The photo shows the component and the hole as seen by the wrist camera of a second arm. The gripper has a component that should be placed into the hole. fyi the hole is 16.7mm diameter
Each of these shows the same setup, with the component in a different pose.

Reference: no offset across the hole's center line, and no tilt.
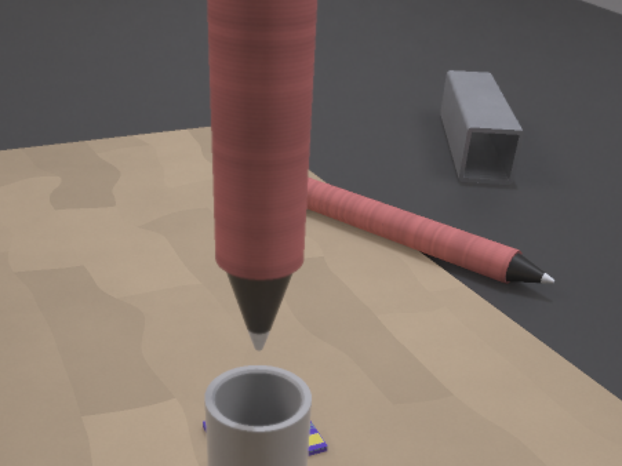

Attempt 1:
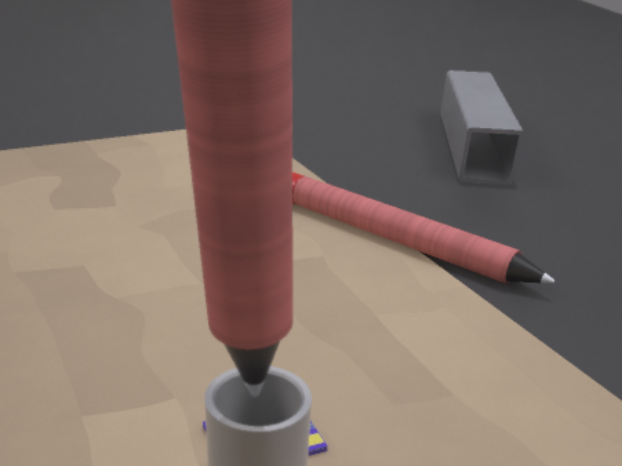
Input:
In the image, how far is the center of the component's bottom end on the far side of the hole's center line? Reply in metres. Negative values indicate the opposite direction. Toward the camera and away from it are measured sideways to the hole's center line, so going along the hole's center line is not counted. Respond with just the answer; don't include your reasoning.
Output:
0.0004

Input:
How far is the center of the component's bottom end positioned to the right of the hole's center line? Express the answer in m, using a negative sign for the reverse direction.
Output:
-0.0006

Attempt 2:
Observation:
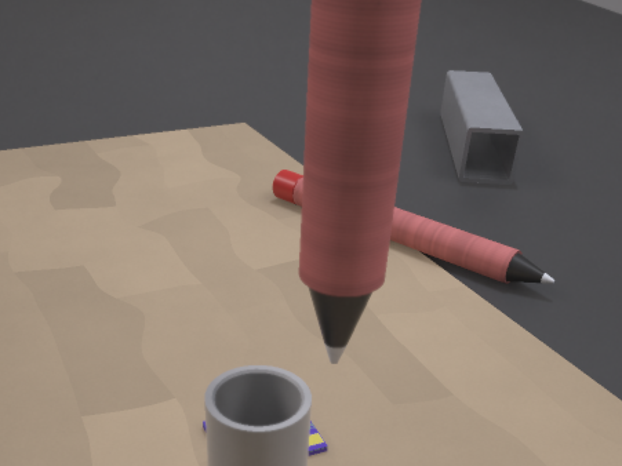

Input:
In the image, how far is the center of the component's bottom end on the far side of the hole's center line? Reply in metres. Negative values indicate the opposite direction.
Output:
0.0013

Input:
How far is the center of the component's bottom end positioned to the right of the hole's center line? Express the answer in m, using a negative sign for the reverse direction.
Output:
0.0139

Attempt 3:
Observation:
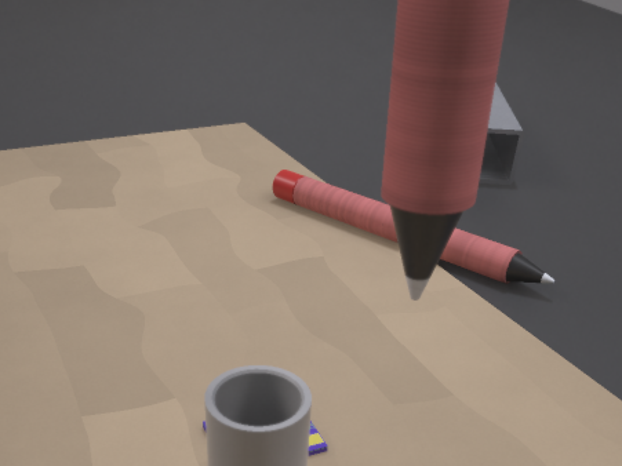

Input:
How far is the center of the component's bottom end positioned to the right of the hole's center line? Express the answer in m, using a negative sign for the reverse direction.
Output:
0.0267
